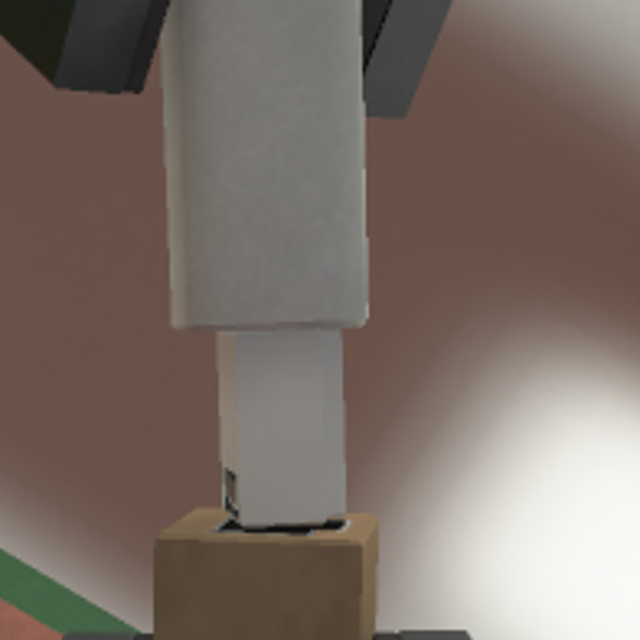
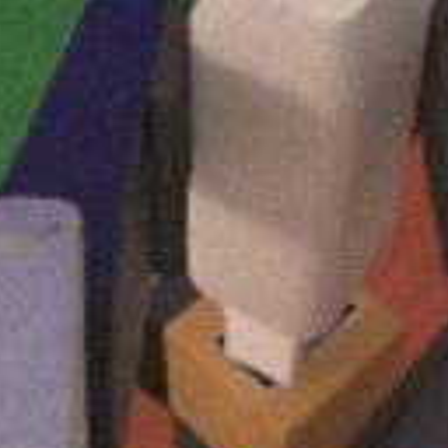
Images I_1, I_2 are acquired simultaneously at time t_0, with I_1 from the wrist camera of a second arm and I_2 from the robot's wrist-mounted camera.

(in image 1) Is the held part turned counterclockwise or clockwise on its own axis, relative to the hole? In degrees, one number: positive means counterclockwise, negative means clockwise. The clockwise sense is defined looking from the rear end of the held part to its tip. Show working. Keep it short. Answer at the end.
Across its tip, its midline runs from (218, 520) to (327, 515)
Matched to the hole, that would run from (218, 518) to (327, 517)
So it's rolled about 16° counterclockwise
=> +16
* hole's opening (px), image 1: (272, 523)
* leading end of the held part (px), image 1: (272, 518)
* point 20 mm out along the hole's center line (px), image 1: (277, 271)
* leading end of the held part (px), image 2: (286, 321)
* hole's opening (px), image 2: (286, 324)
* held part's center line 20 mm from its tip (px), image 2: (296, 209)
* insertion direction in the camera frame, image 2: [0.01, 0.69, 0.73]
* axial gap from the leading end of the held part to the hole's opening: 0.4 mm
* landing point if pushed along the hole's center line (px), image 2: (286, 323)
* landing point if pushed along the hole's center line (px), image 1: (272, 523)
